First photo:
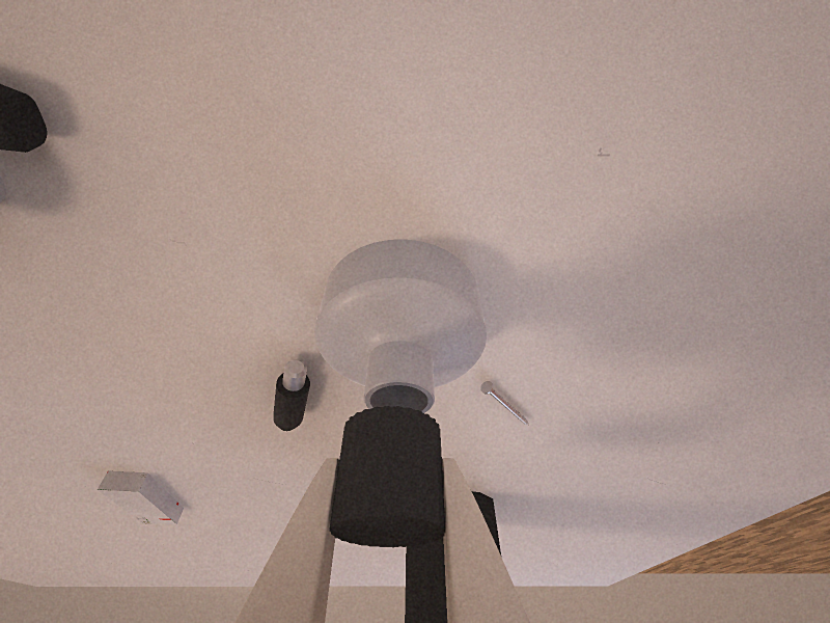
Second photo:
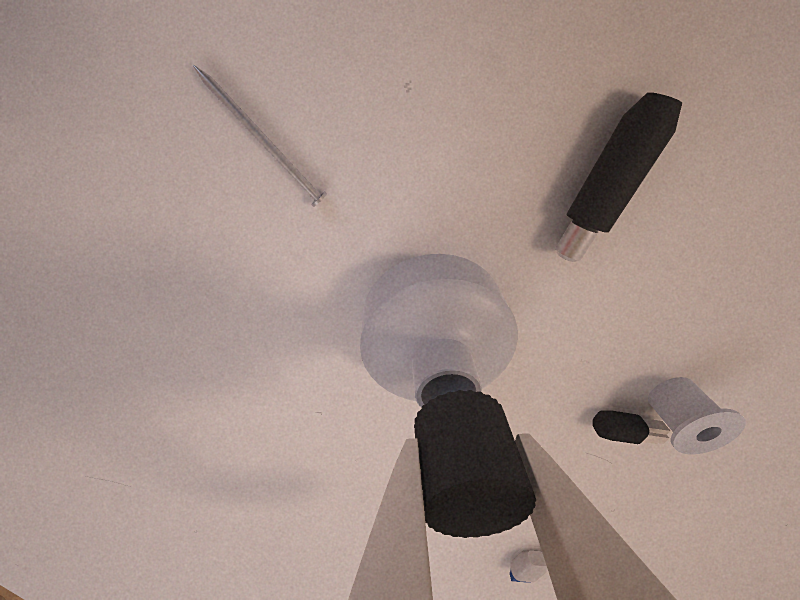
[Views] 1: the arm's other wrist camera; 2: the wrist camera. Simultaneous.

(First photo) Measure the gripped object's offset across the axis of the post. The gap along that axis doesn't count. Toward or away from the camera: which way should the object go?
Away from the camera

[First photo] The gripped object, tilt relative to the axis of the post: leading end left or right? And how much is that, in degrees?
0 degrees
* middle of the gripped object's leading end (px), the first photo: (392, 430)
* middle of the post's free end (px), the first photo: (399, 401)
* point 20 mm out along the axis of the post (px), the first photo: (397, 464)
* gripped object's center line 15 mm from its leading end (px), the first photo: (390, 483)
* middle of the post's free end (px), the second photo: (448, 394)
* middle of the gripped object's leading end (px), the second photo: (459, 421)
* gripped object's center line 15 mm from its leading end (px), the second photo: (469, 466)
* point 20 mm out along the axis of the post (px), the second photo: (459, 447)
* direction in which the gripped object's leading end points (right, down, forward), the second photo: [-0.04, -0.55, 0.84]
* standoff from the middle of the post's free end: 10.5 mm
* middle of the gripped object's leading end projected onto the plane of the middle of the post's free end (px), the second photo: (453, 396)
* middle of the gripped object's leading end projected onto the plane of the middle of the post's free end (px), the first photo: (393, 399)
